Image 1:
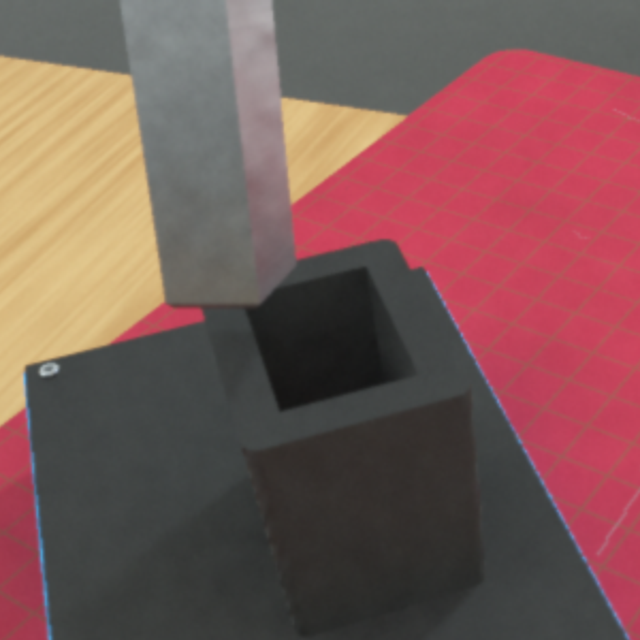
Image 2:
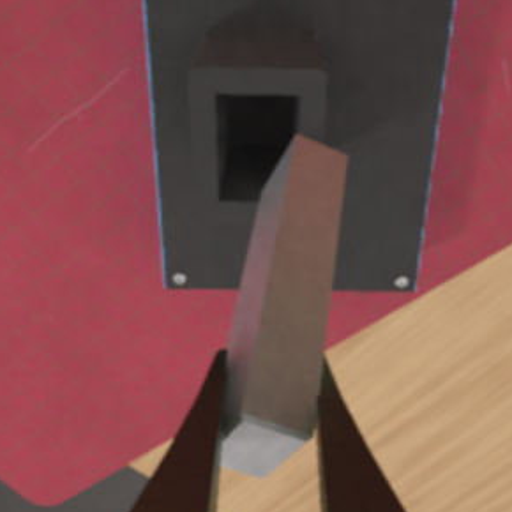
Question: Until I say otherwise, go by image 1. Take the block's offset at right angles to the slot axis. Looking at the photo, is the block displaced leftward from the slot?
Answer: Yes

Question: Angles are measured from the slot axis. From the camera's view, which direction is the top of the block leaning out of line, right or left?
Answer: Right

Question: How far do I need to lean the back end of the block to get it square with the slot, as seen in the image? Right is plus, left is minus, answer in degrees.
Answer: -7°

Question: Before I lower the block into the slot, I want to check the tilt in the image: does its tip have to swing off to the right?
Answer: Yes

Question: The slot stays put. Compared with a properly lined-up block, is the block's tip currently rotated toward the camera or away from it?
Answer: The tip is rotated 20° toward the camera.

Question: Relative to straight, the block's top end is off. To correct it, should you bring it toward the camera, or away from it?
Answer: toward
